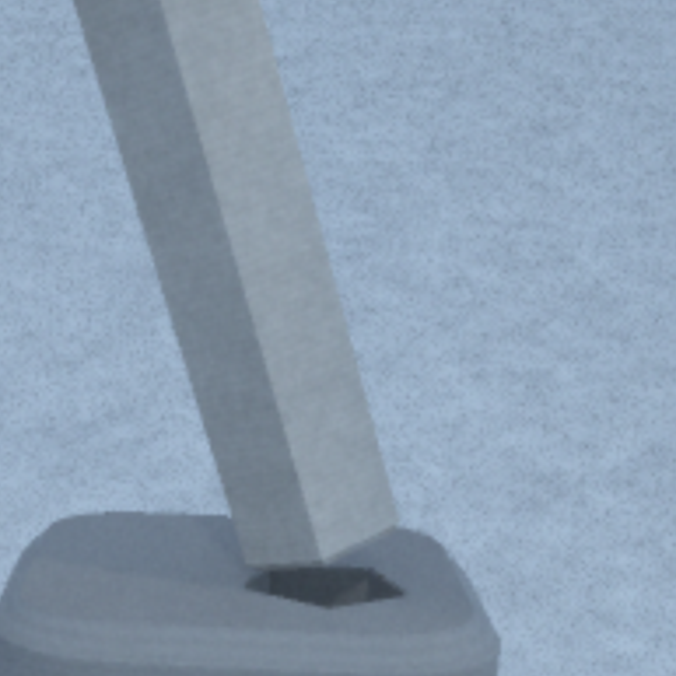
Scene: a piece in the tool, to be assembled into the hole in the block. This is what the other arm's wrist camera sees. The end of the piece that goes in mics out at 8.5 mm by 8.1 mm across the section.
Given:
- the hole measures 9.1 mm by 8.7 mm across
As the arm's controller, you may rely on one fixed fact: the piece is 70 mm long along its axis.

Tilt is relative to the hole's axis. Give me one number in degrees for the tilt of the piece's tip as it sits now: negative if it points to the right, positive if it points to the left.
-19.9°

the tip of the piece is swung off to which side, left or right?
right
